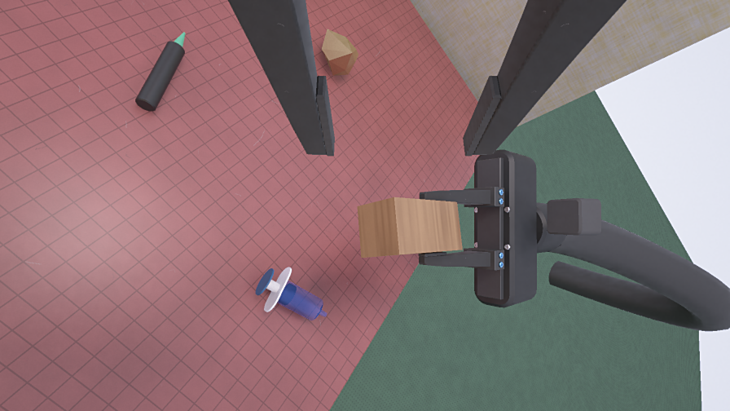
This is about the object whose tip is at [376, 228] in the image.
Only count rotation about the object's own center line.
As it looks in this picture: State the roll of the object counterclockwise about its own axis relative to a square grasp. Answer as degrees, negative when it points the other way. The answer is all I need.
8

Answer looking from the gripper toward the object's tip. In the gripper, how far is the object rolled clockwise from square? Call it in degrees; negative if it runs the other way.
8

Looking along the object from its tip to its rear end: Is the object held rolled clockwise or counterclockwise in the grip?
counterclockwise

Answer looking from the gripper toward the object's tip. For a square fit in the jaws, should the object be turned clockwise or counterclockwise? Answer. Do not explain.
counterclockwise
